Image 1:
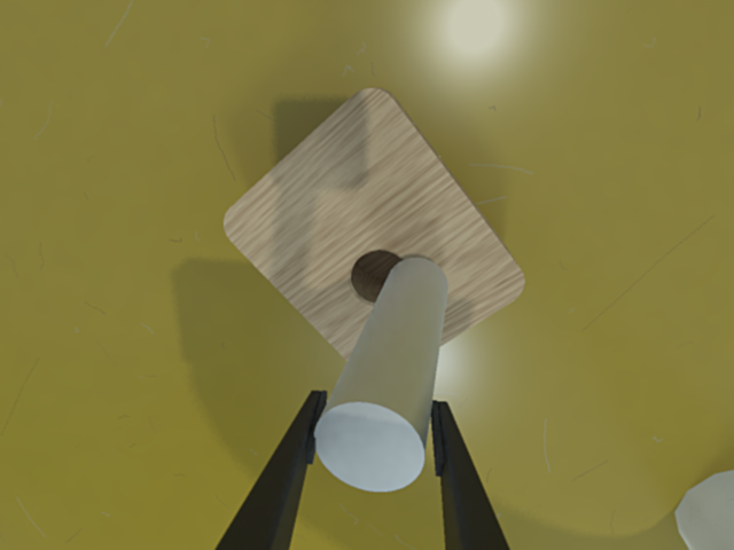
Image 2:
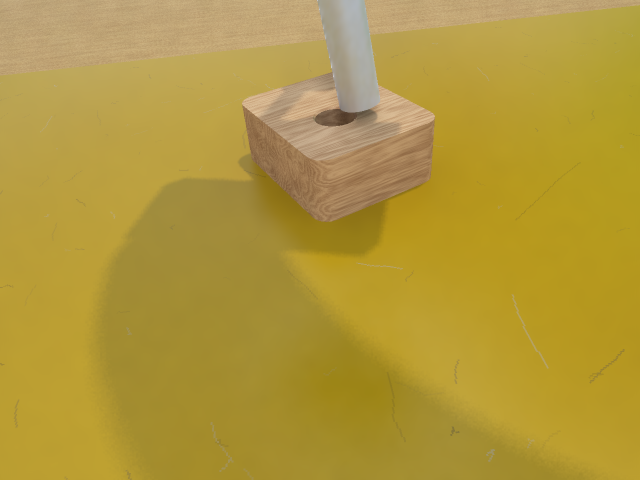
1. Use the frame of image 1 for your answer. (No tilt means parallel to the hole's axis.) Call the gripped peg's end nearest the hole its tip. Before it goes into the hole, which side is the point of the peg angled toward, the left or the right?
It's angled toward the right.
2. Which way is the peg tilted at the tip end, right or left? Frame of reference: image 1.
Right
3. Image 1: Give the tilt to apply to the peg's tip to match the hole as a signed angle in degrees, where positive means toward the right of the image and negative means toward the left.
-9°
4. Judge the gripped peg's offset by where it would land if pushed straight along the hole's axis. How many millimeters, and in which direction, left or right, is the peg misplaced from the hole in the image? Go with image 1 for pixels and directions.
16.0 mm, right
